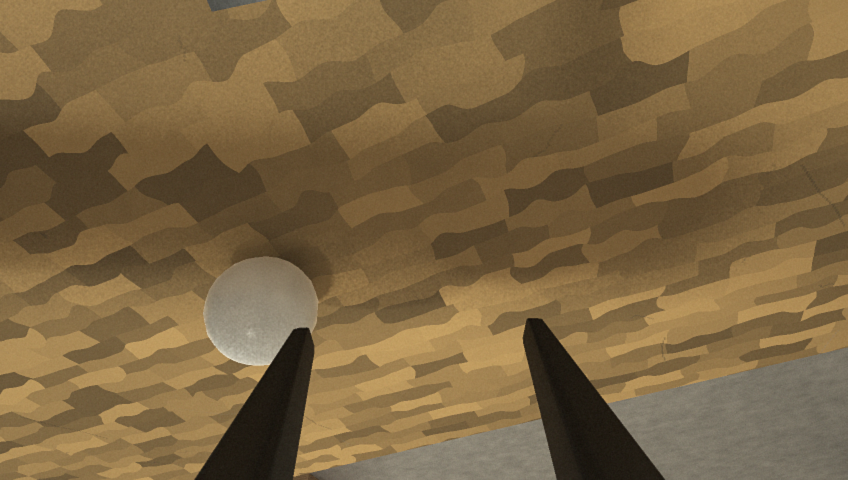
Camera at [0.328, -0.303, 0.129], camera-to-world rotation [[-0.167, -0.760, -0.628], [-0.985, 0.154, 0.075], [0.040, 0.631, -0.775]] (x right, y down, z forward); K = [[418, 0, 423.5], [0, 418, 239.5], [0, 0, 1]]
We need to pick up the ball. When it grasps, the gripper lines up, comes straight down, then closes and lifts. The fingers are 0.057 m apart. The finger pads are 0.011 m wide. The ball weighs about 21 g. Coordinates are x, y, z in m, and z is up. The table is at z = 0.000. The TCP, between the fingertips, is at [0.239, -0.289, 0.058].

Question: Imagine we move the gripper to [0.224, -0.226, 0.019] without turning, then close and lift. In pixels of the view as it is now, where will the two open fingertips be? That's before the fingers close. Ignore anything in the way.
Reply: [178, 300] and [332, 294]

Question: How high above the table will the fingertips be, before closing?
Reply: 0.019 m

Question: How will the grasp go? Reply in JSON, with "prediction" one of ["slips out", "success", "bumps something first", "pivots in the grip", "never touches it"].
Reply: {"prediction": "success"}
